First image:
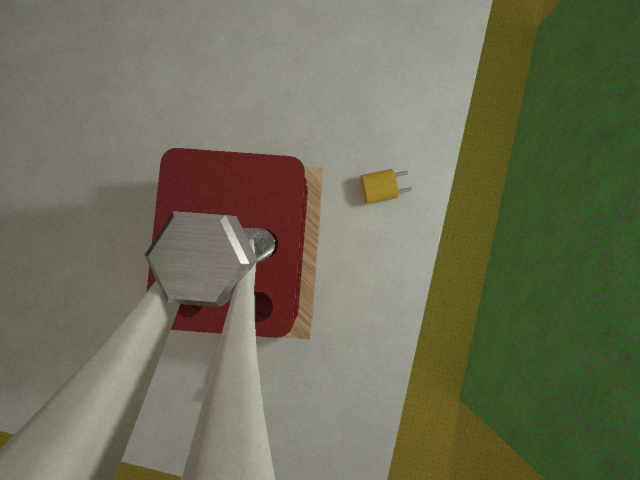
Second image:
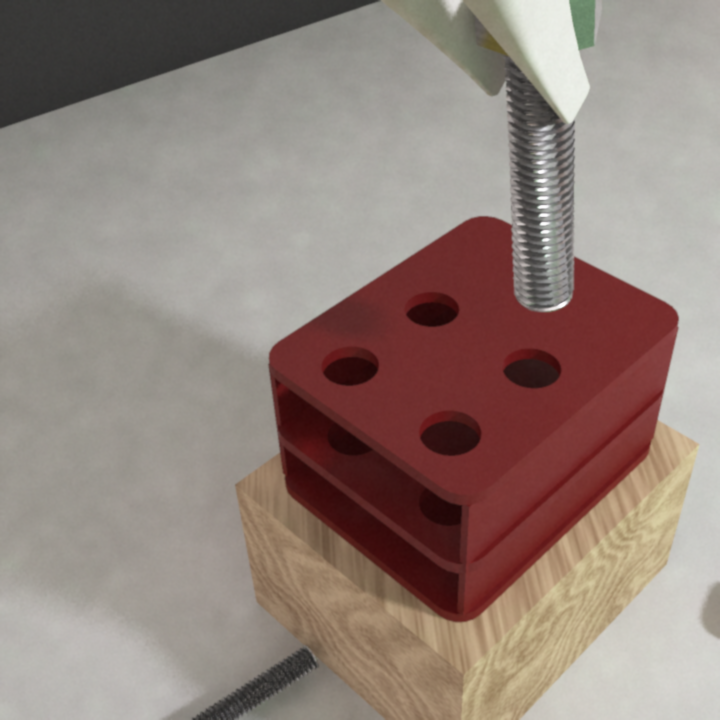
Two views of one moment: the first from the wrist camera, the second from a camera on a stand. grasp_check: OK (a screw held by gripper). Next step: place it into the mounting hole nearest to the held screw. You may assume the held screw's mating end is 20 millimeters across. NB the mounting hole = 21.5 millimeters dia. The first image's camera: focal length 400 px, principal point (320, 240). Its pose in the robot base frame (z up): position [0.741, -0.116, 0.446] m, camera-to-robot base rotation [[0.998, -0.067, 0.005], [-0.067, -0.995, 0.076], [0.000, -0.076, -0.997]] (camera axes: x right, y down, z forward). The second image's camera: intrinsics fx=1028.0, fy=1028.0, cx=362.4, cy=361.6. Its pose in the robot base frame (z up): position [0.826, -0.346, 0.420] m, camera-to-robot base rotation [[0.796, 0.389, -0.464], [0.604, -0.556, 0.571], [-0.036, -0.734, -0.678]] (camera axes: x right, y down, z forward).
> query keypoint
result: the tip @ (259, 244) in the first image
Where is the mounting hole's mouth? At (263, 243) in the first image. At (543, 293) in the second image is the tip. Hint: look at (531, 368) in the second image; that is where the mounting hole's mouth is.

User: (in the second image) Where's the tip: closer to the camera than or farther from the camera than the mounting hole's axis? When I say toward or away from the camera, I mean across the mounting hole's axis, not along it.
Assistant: Closer
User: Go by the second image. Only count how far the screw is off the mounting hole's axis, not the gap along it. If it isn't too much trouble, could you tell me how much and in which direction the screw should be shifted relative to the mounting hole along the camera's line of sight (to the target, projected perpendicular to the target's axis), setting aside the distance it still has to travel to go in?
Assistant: 3.9 mm away from the camera
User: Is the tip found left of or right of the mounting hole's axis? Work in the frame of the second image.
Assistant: Right
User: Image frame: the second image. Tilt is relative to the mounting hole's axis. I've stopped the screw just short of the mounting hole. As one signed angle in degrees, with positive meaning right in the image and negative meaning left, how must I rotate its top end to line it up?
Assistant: 5°
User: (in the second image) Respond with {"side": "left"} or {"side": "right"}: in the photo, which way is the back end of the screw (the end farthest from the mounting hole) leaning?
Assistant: {"side": "left"}
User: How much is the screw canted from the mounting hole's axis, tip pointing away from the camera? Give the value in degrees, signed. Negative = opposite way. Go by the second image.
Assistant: +4
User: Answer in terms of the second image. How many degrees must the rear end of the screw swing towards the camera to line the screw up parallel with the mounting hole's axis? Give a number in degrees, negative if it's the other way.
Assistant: -4
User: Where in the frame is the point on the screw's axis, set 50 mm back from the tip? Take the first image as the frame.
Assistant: (240, 248)
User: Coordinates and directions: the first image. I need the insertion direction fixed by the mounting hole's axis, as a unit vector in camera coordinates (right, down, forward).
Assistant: [0.00, 0.08, 1.00]
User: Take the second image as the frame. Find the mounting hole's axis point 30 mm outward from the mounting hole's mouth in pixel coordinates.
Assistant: (538, 304)
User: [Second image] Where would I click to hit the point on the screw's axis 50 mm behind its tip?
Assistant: (541, 172)
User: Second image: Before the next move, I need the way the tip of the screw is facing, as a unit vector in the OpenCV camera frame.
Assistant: [0.14, 0.69, 0.71]
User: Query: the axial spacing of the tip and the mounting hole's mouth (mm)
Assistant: 38.2 mm
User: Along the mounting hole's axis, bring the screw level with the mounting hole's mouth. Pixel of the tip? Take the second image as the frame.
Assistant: (535, 375)
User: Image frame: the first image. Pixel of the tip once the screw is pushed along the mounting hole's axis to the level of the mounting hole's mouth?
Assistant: (267, 247)
